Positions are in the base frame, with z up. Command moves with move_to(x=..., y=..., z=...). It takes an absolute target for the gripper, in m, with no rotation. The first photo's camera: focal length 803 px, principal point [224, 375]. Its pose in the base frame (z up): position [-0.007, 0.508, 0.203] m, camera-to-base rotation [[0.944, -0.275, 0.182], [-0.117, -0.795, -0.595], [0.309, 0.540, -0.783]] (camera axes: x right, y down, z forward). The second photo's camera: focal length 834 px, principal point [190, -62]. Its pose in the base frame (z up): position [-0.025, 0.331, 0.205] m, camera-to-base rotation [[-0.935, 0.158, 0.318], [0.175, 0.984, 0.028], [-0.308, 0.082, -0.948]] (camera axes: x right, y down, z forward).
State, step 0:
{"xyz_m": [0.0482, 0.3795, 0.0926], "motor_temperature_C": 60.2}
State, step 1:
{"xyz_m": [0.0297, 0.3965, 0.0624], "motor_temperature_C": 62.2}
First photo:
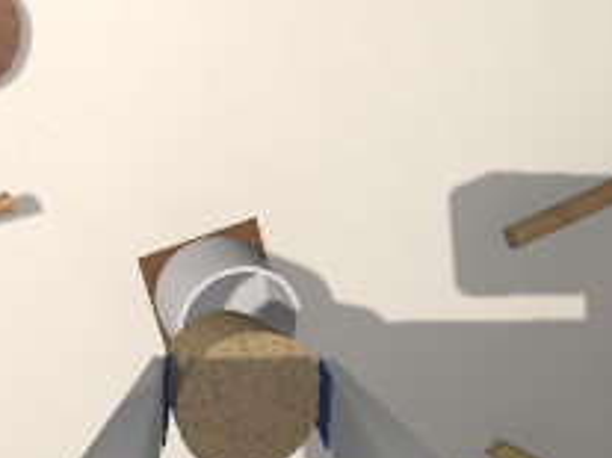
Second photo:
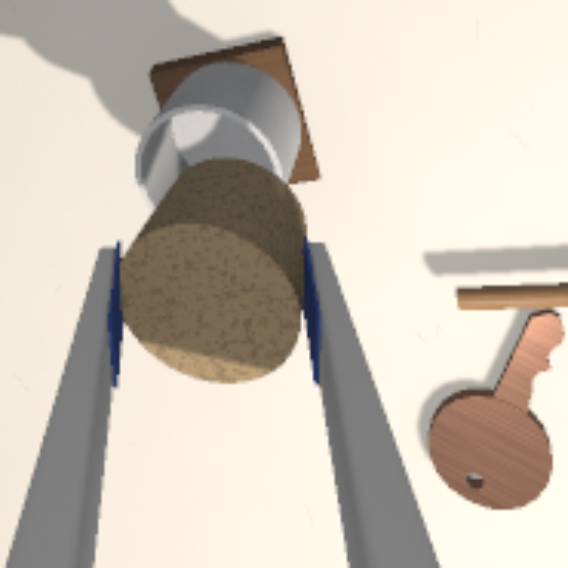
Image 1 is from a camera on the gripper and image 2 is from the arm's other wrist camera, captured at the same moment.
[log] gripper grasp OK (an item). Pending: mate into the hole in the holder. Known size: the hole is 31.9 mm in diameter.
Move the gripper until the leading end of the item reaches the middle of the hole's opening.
move_to(x=0.0407, y=0.3933, z=0.0442)
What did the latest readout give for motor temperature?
62.2 C
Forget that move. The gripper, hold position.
move_to(x=0.0297, y=0.3965, z=0.0624)
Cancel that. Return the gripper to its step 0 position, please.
move_to(x=0.0482, y=0.3795, z=0.0926)
